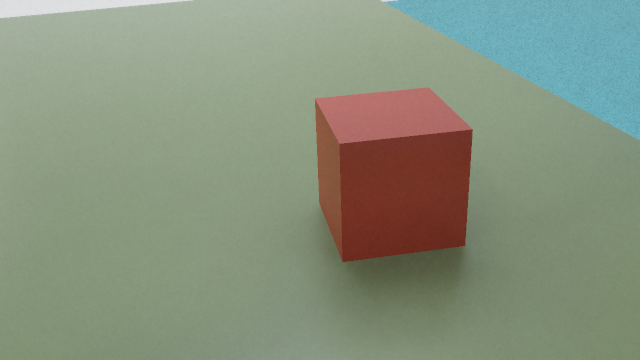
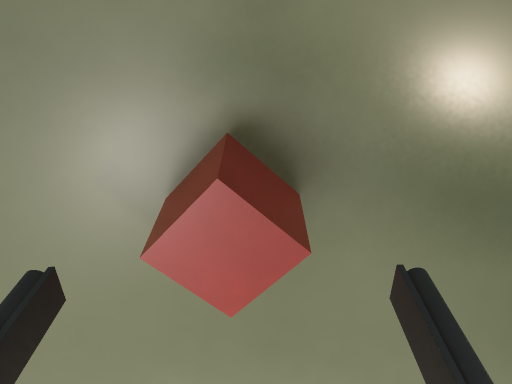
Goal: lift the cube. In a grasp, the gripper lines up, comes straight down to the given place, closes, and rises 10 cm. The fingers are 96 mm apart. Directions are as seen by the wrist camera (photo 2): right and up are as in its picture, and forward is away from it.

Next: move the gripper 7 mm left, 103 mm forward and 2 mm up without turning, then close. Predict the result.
It's held firmly, and lifts cleanly.
